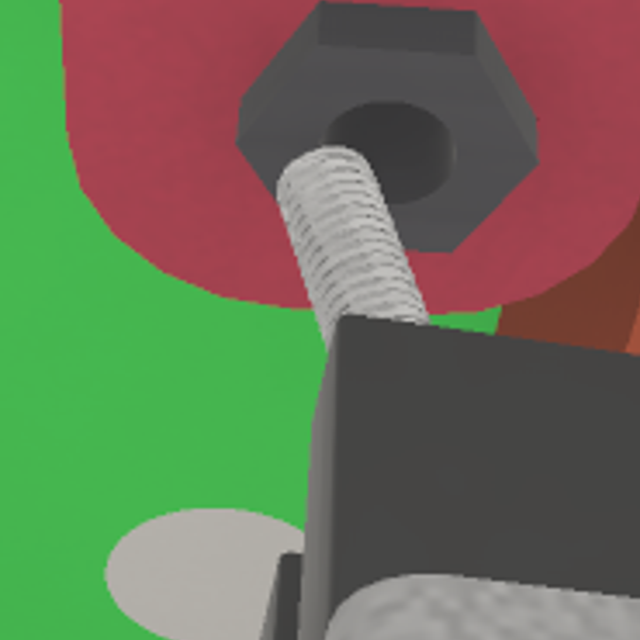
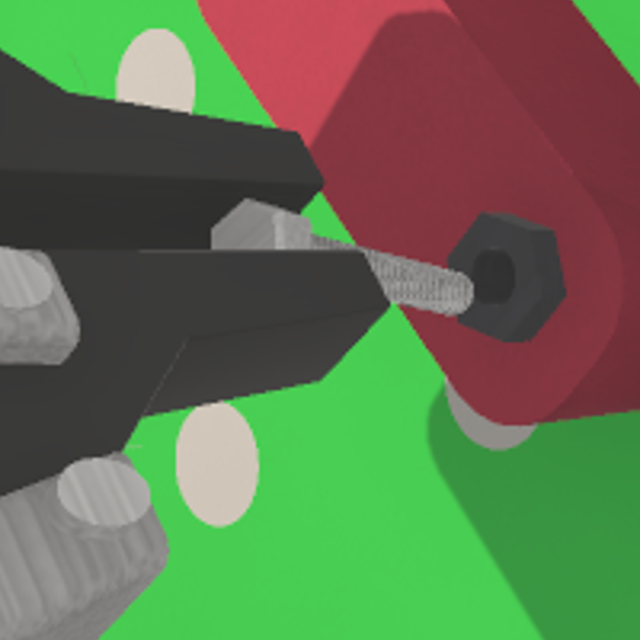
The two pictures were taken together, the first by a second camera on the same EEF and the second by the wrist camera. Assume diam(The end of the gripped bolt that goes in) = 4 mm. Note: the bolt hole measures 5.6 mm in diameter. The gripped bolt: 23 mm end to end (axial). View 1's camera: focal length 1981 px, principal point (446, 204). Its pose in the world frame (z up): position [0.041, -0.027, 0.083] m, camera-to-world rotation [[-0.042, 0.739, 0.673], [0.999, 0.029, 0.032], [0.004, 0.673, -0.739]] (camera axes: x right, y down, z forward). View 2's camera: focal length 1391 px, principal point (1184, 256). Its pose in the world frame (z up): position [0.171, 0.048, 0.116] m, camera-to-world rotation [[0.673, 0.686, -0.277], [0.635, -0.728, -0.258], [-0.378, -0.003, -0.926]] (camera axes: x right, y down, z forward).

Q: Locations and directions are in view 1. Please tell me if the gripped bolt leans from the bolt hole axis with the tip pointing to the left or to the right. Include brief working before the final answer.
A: Tip at (323, 181)
10 mm back along its center line: (388, 363)
If it were straight, that would be at (312, 367)
The difference has a component of 76.4 px to the right
At about 27.79 px/mm, that's 76.4 / 27.79 = 2.7 mm
Its tail end leans asin(2.7 / 10) = 16° that way, so its tip points to the left
Final answer: Left

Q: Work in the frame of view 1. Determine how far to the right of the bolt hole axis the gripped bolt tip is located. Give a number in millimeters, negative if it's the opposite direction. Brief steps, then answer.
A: Tip at (323, 181), bolt hole at (387, 154)
Gap along the axis ≈ 2.3 mm
Pushed straight in, it lands at (326, 144)
Its miss has a component of 62.2 px to the left
Scale that way ≈ 24.67 px/mm
Offset = 62.2 / 24.67 = 2.5 mm
Final answer: -2.5

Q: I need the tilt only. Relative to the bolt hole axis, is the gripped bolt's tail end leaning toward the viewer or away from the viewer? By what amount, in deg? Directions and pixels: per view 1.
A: 0°
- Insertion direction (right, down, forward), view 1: [0.00, -0.67, 0.74]
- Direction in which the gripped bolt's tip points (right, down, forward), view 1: [-0.28, -0.66, 0.69]
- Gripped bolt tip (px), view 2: (455, 294)
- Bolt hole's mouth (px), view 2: (493, 277)
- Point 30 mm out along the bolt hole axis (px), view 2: (143, 281)
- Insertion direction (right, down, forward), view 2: [0.38, 0.00, 0.93]
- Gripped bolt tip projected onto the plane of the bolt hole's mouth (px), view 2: (476, 293)
